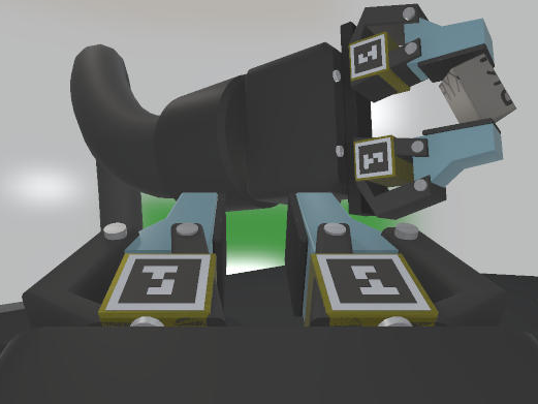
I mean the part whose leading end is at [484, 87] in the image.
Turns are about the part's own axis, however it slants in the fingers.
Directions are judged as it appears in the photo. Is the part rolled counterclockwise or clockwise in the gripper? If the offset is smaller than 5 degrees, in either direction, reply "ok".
Counterclockwise
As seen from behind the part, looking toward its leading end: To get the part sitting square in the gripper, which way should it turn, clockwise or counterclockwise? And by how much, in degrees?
Counterclockwise, 23 degrees
